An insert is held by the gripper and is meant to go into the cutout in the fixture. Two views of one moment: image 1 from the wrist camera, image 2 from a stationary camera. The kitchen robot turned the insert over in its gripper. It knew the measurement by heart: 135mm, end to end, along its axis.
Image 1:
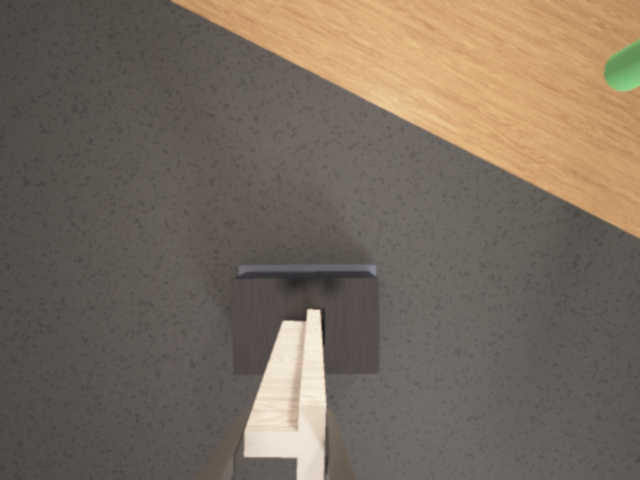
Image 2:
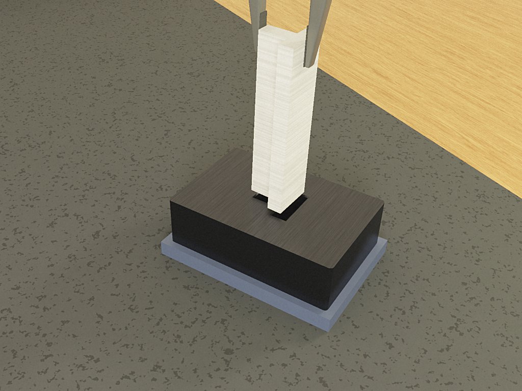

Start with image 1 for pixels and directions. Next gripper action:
Twist the insert 2.3° counterclockwise, as seen from its rear end. Shift the insert 4 mm right. Then slide it straight in.
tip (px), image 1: (301, 327)
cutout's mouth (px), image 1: (305, 327)
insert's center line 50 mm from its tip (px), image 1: (297, 352)
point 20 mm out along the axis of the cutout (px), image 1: (304, 335)
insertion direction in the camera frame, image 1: [0.00, -0.04, 1.00]
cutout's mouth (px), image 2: (277, 200)
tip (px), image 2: (273, 194)
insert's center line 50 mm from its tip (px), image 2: (277, 141)
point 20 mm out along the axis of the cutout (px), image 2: (278, 180)
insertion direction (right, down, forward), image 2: [-0.03, 0.81, 0.59]
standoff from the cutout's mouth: 4 mm
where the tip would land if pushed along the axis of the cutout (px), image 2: (273, 198)
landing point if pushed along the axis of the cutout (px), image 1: (301, 325)
